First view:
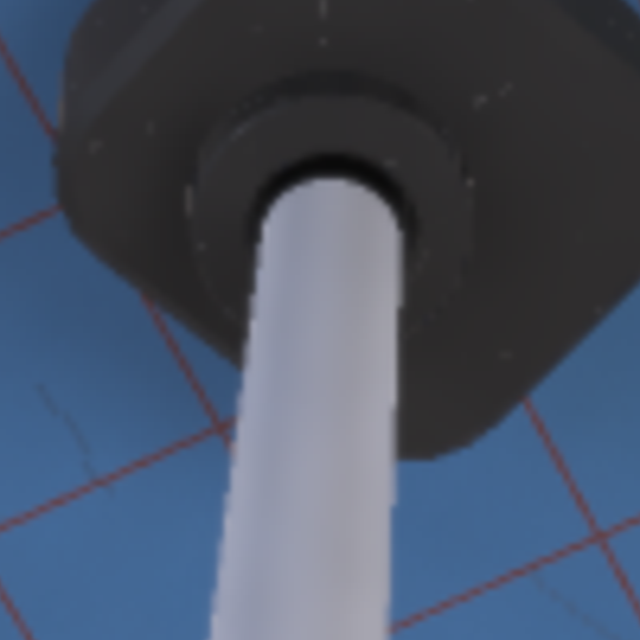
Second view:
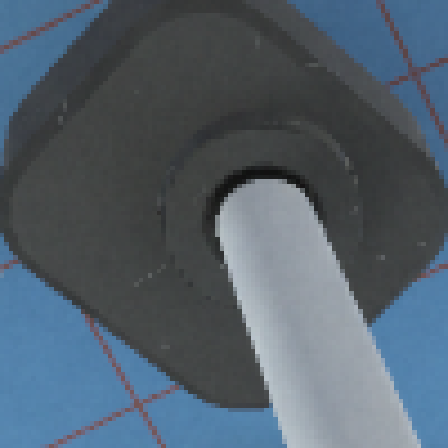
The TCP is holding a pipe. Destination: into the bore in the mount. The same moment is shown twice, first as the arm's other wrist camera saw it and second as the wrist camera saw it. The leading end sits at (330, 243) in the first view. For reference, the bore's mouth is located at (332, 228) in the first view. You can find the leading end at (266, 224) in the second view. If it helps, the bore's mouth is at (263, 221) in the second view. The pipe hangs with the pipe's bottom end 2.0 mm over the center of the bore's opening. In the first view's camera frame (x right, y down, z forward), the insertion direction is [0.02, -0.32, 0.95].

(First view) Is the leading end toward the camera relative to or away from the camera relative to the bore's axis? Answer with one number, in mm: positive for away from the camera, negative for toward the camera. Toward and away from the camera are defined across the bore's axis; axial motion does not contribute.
0
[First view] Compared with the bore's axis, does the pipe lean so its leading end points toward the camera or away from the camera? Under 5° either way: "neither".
neither
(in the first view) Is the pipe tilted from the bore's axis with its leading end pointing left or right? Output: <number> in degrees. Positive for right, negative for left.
4
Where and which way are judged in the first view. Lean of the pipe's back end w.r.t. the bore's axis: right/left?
left
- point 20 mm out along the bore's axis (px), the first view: (341, 338)
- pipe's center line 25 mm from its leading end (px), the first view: (319, 383)
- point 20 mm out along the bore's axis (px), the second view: (277, 290)
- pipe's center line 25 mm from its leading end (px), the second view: (301, 315)
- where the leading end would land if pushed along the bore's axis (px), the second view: (264, 218)
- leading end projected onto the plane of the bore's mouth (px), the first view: (329, 232)
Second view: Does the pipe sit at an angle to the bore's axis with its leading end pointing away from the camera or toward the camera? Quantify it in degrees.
1° toward
